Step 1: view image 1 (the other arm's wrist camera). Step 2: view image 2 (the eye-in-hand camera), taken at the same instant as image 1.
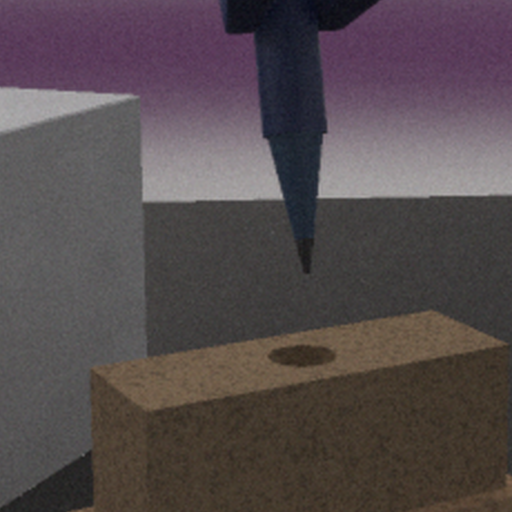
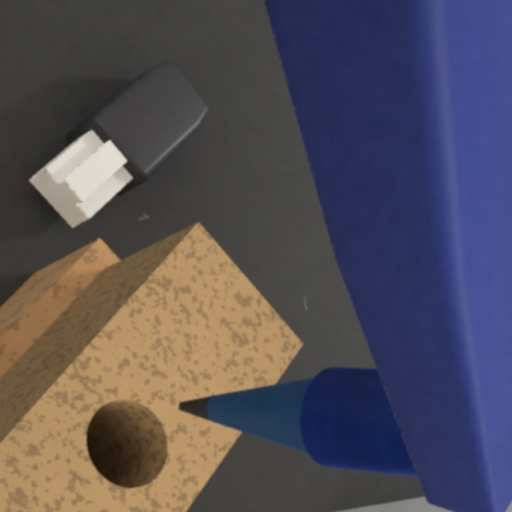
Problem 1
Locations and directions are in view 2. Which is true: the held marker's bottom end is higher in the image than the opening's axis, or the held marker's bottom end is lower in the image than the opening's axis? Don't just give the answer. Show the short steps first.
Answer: Leading end at [182, 406], opening at [128, 443]
Gap along the axis ≈ 16.6 mm
Pushed straight in, it lands at [115, 426]
Its miss has a component of 19.7 px up in the image
Scale that way ≈ 6.96 px/mm
Offset = 19.7 / 6.96 = 2.8 mm
So: Higher
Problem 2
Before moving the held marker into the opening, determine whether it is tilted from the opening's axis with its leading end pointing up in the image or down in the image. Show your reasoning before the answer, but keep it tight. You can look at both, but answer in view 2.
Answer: Leading end at [182, 406]
30 mm back along its center line: [361, 419]
If it were straight, that would be at [332, 359]
The difference has a component of 66.3 px down in the image
At about 8.58 px/mm, that's 66.3 / 8.58 = 7.7 mm
Its tail end leans asin(7.7 / 30) = 15° that way, so its leading end points up in the image
So: Up
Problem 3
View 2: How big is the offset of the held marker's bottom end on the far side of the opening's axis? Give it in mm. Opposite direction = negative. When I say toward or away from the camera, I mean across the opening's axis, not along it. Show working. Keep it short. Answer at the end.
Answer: View 2: leading end at [182, 406], opening at [128, 443]
View 1: leading end at [307, 273], opening at [302, 355]
Let g be the gap along the axis, d the offset away from view 2's camera, and s the offset downward in view 2
s ≈ -2.8 mm
In view 2 it looks 7.9 mm out along the axis: 0.54 g + 0.84 d + 0.01 s = 7.9
In view 1 it looks 14.9 mm out along the axis: 0.95 g + 0.02 d + 0.31 s = 14.9
Solving: g = 16.6 mm, d = -1.2 mm
So: -1.2
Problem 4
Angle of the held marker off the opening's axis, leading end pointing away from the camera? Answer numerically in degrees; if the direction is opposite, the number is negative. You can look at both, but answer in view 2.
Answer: -5
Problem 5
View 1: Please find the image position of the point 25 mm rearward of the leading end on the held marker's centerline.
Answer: [295, 138]
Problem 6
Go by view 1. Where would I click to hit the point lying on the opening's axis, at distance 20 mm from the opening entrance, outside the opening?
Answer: [301, 252]
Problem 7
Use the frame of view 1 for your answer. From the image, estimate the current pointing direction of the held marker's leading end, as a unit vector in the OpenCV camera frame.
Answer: [0.09, 0.99, -0.10]
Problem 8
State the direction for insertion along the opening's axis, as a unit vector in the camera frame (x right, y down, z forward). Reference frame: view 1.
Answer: [0.01, 0.99, 0.17]
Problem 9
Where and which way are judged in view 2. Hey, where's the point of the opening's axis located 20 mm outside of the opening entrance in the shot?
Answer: [210, 420]
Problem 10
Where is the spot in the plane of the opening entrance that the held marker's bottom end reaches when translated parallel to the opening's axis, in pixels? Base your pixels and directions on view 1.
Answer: [307, 360]
